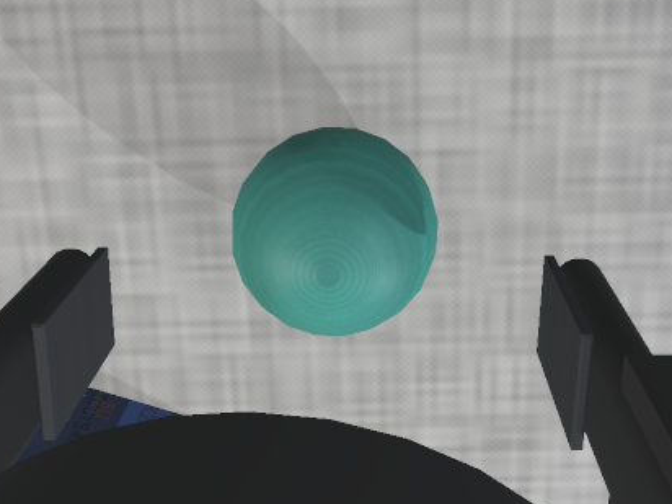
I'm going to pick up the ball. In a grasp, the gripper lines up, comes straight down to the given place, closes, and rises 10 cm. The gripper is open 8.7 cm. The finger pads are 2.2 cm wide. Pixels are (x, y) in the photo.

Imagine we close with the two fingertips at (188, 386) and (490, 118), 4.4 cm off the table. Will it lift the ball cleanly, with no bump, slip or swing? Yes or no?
No
